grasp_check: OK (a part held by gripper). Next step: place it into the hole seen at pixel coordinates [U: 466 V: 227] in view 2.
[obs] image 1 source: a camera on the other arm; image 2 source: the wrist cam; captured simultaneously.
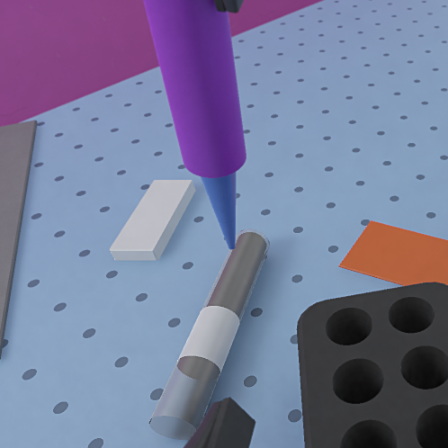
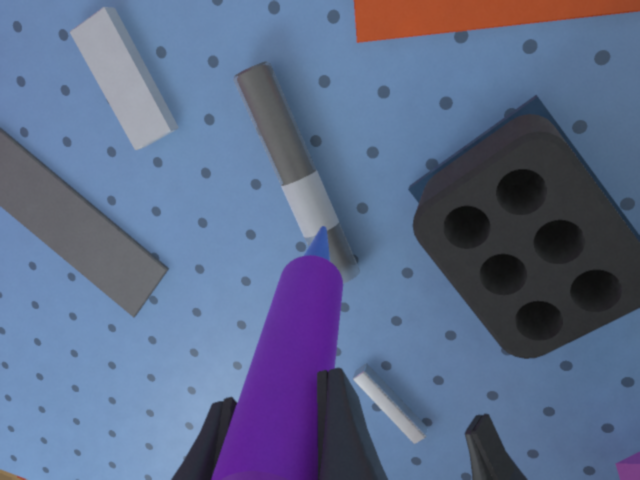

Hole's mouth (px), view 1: (349, 325)
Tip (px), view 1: (231, 247)
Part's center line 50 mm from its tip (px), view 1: (207, 115)
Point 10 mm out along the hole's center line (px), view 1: (345, 303)
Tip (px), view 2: (323, 229)
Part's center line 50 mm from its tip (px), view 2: (305, 312)
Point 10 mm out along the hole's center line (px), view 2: (465, 238)
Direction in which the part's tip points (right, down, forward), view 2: [0.10, -0.39, 0.92]
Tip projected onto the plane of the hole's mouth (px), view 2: (334, 215)
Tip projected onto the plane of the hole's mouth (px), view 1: (241, 278)

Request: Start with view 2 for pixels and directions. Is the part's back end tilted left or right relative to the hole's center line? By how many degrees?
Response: Right, 10 degrees

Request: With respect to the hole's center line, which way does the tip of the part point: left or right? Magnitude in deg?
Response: Left, 10 degrees

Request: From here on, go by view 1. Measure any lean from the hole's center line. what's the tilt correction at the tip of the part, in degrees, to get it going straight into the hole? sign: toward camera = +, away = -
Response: +9°

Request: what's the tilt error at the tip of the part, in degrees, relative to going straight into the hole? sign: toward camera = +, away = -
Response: -9°

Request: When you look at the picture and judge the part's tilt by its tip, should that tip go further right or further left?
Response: The tip should go further right.

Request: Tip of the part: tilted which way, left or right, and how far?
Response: 5° to the left
